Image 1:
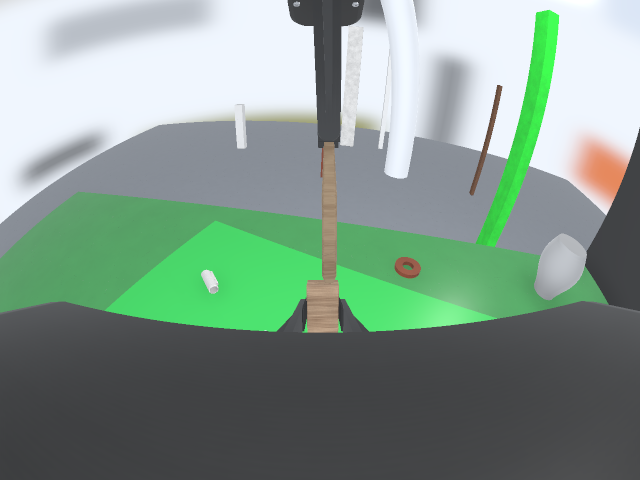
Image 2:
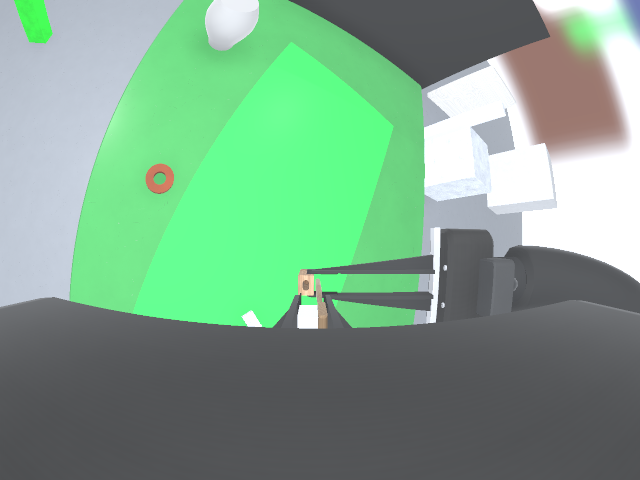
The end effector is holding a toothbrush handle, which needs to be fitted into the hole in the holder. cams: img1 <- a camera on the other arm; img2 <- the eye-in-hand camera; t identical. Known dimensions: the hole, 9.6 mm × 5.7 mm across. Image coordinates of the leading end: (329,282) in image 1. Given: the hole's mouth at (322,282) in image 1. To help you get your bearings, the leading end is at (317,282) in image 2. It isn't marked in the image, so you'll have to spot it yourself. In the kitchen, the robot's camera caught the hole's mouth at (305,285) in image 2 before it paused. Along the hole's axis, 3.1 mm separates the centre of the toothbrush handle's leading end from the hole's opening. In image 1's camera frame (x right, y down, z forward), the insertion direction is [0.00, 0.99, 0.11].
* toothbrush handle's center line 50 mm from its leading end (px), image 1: (329,189)
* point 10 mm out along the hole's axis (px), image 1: (322,266)
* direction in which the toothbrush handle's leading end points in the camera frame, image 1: [0.00, 0.99, 0.11]
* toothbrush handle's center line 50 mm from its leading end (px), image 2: (319,293)
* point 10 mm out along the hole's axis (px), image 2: (305,287)
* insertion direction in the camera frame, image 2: [-0.03, 0.00, 1.00]
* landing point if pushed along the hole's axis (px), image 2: (317,281)
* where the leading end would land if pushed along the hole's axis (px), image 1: (329,288)
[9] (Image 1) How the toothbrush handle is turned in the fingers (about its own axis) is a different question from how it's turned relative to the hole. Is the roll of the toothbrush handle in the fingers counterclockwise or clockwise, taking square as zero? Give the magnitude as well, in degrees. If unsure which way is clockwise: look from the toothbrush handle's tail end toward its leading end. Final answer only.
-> 0°
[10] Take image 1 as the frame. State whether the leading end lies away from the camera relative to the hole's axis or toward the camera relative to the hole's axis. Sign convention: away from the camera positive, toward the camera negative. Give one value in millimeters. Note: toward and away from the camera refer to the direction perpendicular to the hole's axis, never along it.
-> -10.5
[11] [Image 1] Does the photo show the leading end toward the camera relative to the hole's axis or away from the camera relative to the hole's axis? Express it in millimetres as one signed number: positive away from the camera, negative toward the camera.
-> -10.5
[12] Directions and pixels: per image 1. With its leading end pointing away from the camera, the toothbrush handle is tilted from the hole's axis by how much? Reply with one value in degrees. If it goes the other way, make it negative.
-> 0
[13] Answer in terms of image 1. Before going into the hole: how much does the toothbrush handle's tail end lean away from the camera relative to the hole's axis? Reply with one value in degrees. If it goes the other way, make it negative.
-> 0
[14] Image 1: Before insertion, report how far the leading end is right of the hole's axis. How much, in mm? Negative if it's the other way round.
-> 3.6
